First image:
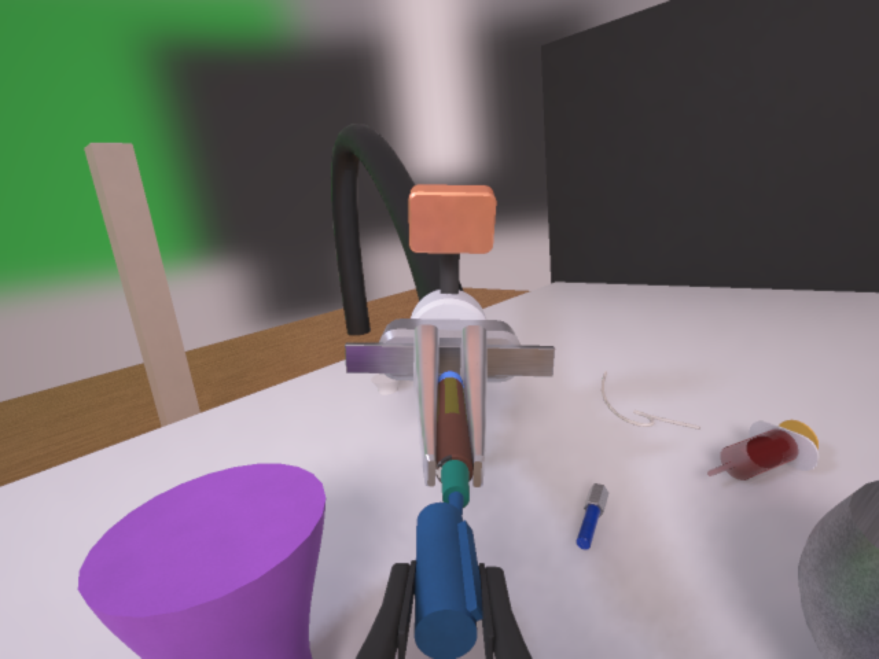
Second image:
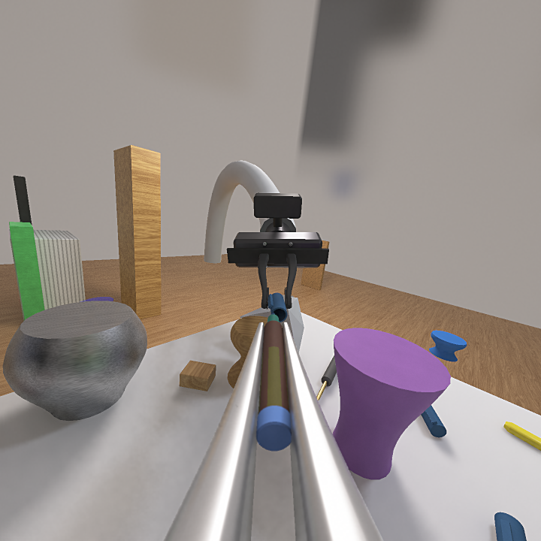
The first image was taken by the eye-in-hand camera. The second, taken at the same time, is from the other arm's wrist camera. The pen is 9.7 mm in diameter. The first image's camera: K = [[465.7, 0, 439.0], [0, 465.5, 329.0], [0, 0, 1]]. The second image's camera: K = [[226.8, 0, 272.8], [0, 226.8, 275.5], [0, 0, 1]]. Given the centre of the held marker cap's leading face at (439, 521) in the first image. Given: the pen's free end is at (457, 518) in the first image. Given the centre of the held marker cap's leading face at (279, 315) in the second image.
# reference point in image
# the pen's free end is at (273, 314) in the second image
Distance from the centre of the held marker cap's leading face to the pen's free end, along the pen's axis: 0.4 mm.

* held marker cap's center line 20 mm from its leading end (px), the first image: (442, 573)
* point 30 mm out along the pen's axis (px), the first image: (461, 603)
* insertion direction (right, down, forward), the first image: [0.00, -0.25, 0.97]
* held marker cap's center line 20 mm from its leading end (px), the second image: (277, 305)
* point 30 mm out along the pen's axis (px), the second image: (272, 301)
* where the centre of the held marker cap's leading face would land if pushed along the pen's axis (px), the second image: (279, 315)
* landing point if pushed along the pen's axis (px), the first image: (439, 520)
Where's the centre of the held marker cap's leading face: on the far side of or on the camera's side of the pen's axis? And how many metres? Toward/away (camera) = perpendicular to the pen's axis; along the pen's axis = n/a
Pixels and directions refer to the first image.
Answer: 0.001 m to the far side
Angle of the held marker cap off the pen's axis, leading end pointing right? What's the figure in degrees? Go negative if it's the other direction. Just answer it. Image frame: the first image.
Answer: -2
